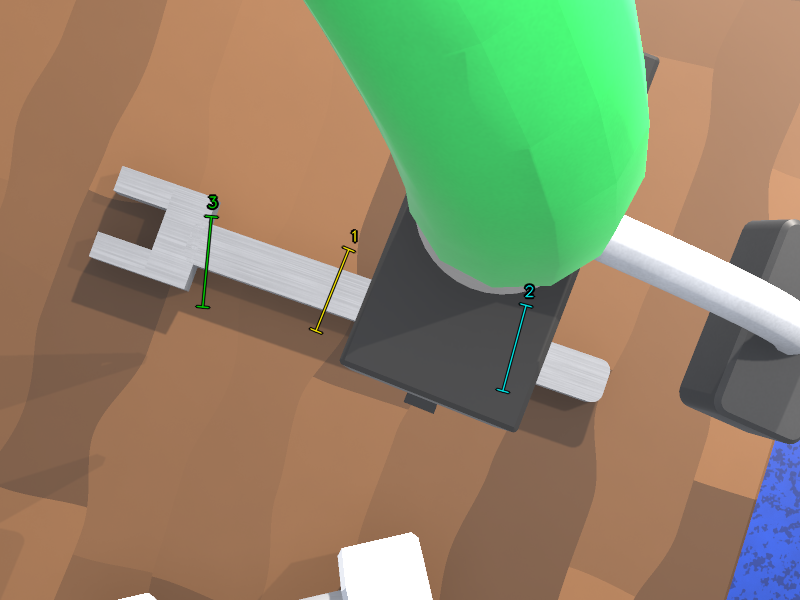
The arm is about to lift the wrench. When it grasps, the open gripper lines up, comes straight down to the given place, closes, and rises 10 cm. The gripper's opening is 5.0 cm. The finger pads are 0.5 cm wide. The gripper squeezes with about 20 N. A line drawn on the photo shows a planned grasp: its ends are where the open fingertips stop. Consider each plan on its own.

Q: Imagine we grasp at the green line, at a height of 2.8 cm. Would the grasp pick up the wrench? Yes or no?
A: No

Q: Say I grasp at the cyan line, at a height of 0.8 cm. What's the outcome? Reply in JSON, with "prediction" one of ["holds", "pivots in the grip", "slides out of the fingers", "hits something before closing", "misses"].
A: {"prediction": "pivots in the grip"}
